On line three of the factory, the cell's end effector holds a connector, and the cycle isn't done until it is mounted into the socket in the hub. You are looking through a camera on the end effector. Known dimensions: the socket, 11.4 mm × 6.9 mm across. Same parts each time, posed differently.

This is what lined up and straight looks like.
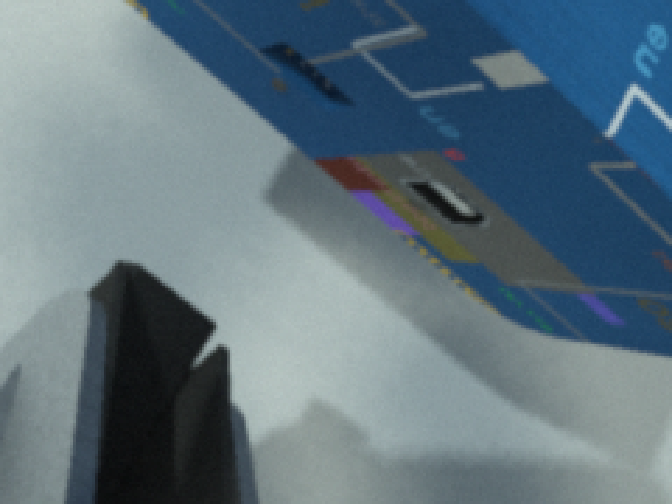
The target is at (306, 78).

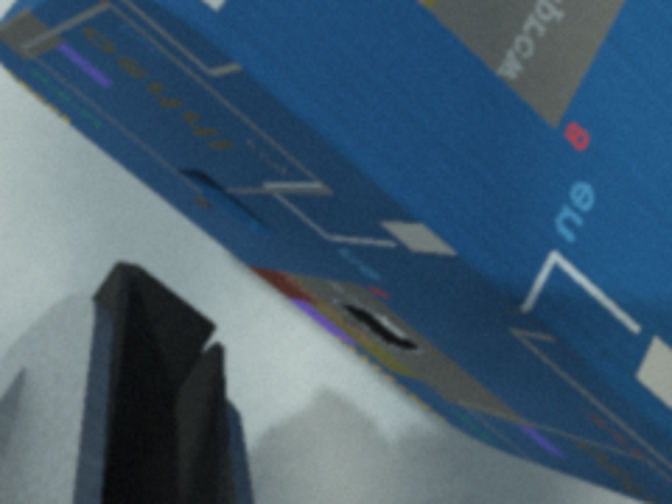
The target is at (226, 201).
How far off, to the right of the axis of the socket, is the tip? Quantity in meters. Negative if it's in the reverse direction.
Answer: 0.0001
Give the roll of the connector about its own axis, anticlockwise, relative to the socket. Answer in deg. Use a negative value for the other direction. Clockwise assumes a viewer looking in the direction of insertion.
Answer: 0
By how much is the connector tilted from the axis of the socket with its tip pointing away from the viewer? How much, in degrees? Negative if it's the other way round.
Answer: 0

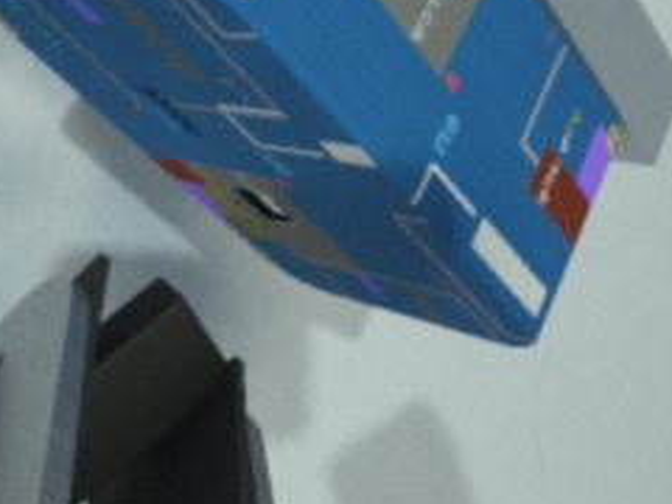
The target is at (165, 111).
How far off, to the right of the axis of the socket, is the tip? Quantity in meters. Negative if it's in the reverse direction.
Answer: 0.0154
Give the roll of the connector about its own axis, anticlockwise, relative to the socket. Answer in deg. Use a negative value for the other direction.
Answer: 7
